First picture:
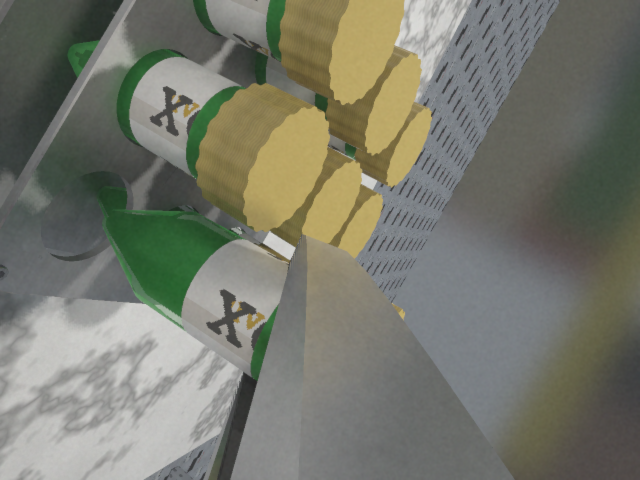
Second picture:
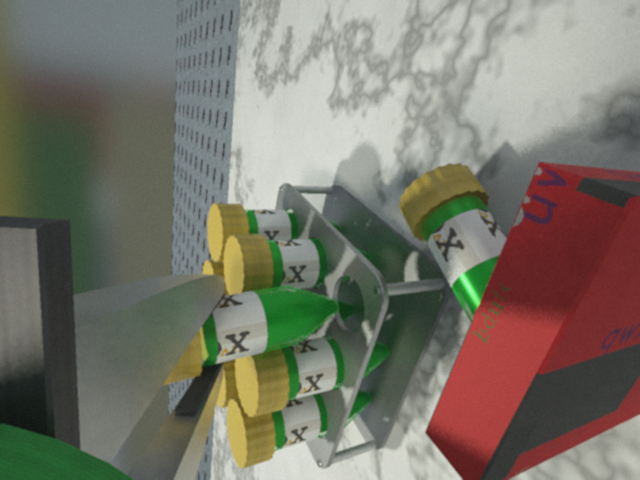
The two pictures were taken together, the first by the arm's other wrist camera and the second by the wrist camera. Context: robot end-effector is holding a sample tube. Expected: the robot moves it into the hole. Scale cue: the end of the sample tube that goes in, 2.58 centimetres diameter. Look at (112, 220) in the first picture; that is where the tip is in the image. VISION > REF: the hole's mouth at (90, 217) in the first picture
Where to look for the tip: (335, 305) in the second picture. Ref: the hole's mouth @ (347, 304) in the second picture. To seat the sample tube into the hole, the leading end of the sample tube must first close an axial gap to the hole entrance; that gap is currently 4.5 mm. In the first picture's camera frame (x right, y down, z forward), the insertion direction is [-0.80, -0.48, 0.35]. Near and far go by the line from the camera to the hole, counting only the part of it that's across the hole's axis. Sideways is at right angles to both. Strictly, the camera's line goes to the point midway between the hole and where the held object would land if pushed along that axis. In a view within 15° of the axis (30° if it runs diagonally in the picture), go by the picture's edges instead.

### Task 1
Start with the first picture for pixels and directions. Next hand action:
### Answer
Tilt the sample tube's tail end 3 deg down in the image, pivoting on its tip. Shift the sample tube 2.7 mm down in the image and 1.8 mm closer to the camera. Then slide it straight in.
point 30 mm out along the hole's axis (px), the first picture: (168, 274)
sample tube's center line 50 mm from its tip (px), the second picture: (231, 326)
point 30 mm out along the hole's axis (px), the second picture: (289, 311)
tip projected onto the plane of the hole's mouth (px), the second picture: (343, 304)
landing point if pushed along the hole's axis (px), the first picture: (101, 212)

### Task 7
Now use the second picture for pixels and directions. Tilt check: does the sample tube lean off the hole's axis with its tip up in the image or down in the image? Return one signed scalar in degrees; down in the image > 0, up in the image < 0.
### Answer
-3

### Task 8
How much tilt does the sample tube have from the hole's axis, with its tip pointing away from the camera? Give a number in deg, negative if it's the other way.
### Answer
-1
